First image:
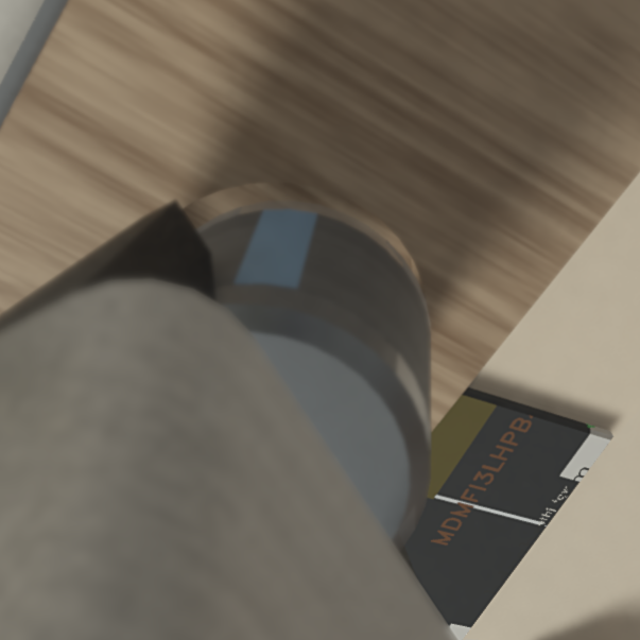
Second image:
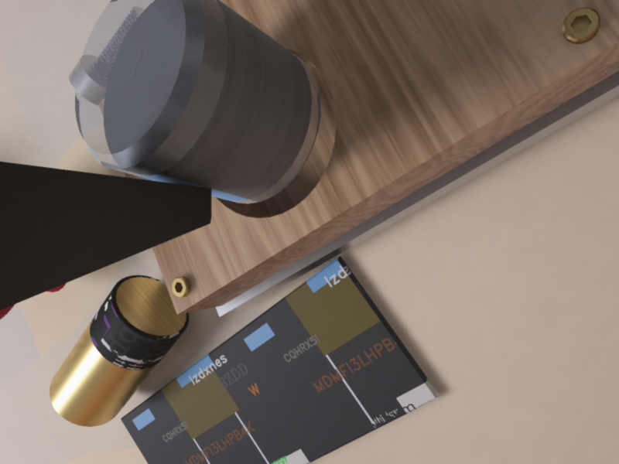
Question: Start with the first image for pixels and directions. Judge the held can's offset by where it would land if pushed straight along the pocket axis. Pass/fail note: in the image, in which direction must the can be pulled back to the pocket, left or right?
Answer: Left
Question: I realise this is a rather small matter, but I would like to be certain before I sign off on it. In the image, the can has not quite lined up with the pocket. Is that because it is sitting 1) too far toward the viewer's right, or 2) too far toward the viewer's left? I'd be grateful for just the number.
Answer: 1
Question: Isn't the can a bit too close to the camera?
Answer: Yes
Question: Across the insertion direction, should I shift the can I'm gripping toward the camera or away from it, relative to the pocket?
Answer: I should shift it away from the camera.
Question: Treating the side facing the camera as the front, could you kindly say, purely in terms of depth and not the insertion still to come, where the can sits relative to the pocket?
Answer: In front of it
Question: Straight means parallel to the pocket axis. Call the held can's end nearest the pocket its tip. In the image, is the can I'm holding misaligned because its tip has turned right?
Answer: Yes
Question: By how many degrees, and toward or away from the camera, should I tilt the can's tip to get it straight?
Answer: 5 degrees, toward the camera.
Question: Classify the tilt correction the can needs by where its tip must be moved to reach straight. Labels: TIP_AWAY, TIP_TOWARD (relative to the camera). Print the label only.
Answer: TIP_TOWARD
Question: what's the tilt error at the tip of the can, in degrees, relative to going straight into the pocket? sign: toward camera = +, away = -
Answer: -5°
